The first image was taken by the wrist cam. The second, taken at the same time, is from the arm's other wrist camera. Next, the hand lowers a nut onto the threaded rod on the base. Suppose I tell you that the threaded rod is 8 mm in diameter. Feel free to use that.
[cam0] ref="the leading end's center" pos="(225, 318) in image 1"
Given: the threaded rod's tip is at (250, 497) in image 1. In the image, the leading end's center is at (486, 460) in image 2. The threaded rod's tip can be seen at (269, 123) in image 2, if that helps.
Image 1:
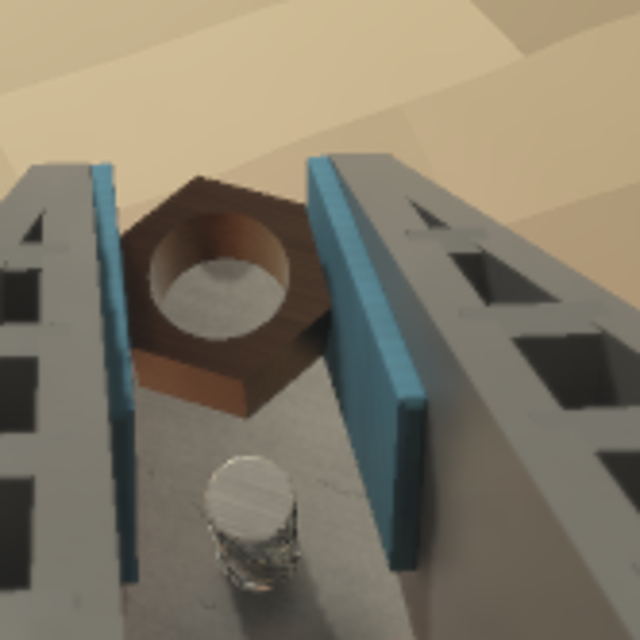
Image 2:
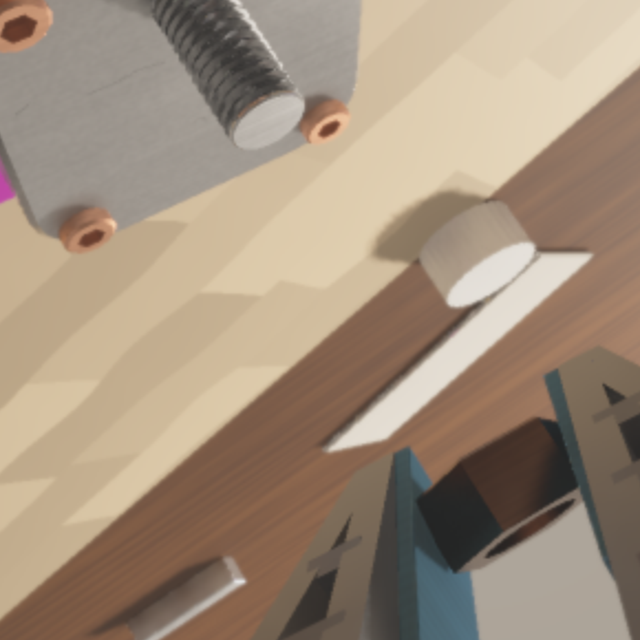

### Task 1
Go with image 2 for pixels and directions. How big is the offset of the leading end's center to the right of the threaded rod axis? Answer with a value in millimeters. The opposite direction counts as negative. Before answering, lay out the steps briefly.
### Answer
Leading end at (486, 460), threaded rod at (269, 123)
Gap along the axis ≈ 37.3 mm
Pushed straight on, it lands at (269, 123)
Its miss has a component of 0.1 px to the right
Scale that way ≈ 10.87 px/mm
Offset = 0.1 / 10.87 = 0.0 mm
Final answer: 0.0
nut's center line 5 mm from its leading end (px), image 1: (220, 286)
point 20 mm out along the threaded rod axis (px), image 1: (238, 414)
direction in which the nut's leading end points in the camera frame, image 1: [0.10, 0.54, 0.84]
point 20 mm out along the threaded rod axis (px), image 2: (380, 295)
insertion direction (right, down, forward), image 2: [-0.53, -0.80, 0.28]
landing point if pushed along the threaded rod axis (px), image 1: (250, 495)
